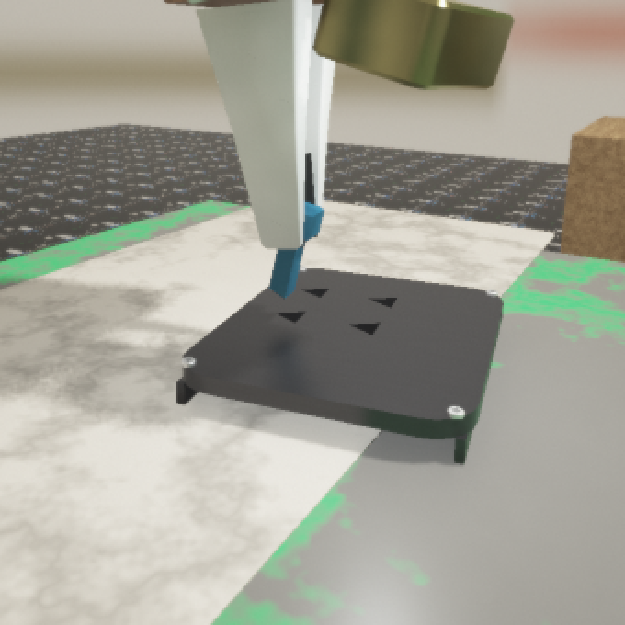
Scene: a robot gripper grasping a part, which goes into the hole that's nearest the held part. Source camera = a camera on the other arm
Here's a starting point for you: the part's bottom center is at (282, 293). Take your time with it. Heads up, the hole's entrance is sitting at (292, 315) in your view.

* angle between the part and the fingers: 17°
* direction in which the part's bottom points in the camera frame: [-0.21, 0.94, 0.25]
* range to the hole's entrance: 26.8 cm
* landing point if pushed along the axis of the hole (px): (282, 317)
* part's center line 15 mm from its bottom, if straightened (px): (282, 255)
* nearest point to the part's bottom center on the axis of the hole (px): (292, 291)
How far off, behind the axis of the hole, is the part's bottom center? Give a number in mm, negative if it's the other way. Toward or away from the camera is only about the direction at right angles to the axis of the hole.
-2
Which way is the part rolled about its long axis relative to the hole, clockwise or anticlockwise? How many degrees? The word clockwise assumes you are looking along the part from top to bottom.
Hard to tell from this view: somewhere between 29° clockwise and 4° anticlockwise. A closer look or another angle would help.
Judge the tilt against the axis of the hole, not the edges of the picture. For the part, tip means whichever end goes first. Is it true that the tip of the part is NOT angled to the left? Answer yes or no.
no
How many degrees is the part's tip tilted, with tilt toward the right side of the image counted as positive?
-11°
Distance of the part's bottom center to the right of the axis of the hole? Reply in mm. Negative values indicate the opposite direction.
-4
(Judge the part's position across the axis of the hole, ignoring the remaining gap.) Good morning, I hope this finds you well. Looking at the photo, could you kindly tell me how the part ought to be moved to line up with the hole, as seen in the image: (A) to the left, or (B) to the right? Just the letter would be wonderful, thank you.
B
